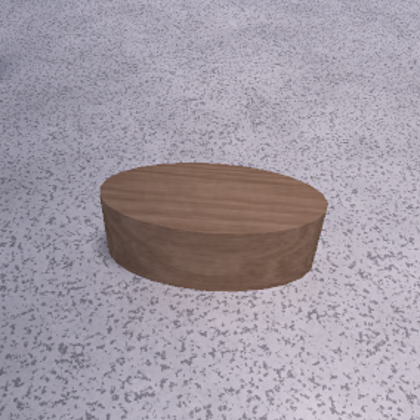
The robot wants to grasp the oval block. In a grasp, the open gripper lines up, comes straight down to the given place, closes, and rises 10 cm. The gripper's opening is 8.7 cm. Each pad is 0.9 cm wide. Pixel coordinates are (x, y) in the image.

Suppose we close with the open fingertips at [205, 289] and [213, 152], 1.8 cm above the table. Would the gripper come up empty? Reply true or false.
false
